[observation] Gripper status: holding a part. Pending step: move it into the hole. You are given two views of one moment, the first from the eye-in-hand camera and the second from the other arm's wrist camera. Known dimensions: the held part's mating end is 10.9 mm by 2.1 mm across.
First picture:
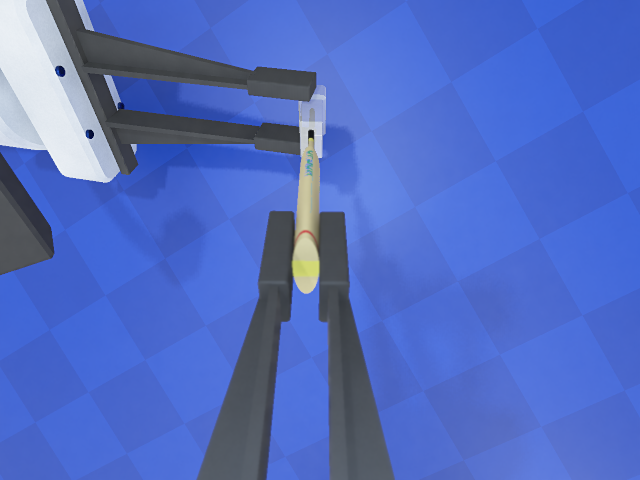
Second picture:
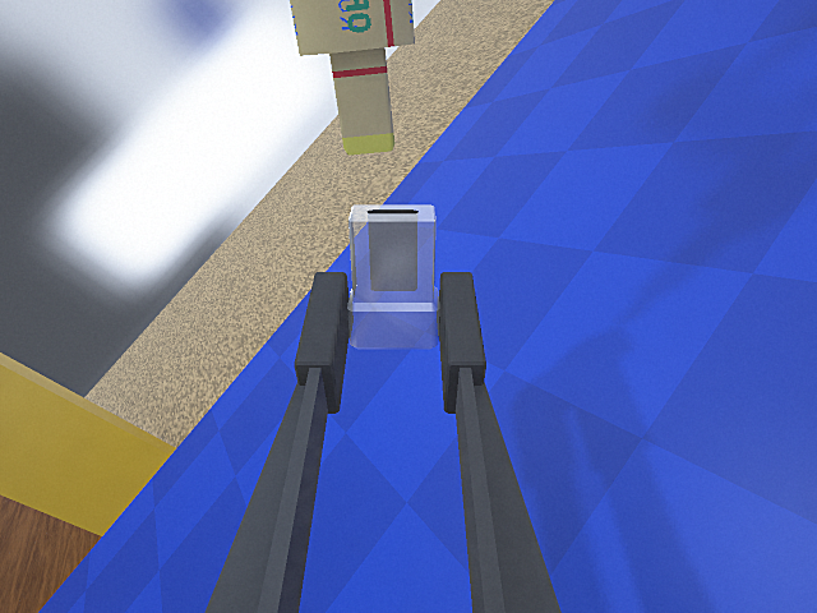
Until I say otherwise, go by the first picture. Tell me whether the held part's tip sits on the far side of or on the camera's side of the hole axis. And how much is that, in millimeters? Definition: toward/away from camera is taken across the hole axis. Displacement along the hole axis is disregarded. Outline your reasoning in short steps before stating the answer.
The first picture: tip at (311, 148), hole at (311, 140)
The second picture: tip at (370, 152), hole at (392, 211)
Let g be the gap along the axis, d the offset away from the first picture's camera, and s the offset to the right in the first picture
s ≈ 0.1 mm
In the first picture it looks 3.1 mm out along the axis: 0.54 g + 0.84 d = 3.1
In the second picture it looks 12.5 mm out along the axis: 0.95 g - 0.02 d + 0.32 s = 12.5
Solving: g = 13.0 mm, d = -4.7 mm
Answer: 4.7 mm to the camera's side
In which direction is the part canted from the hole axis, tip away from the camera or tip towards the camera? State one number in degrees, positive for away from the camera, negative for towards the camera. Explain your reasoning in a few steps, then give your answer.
If it were straight, the part would be seen about 33° from end-on
It's seen about 28° from end-on
Its tail end leans 33 - 28 = 5° towards the camera, so its tip points away from the camera
Answer: +5
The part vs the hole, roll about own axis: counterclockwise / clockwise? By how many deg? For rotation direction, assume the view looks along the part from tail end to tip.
0 deg
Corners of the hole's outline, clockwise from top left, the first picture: (308, 129), (313, 130), (313, 151), (308, 151)
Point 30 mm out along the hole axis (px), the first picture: (309, 181)
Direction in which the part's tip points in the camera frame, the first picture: [0.00, -0.66, 0.75]
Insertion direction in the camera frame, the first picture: [0.01, -0.73, 0.69]
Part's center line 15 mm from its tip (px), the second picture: (360, 75)
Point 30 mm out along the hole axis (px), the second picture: (390, 64)
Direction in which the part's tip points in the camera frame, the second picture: [0.09, 0.87, 0.49]
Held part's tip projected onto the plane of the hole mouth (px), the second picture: (372, 211)
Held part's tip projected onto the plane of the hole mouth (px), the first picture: (311, 131)
